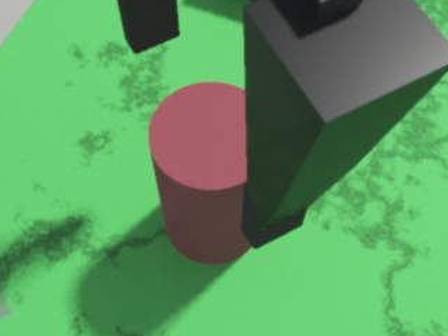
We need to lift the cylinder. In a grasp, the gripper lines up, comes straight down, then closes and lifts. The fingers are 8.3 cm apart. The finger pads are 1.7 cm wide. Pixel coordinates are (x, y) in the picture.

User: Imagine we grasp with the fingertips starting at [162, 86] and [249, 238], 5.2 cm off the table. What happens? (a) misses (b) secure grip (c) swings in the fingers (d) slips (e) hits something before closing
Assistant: b
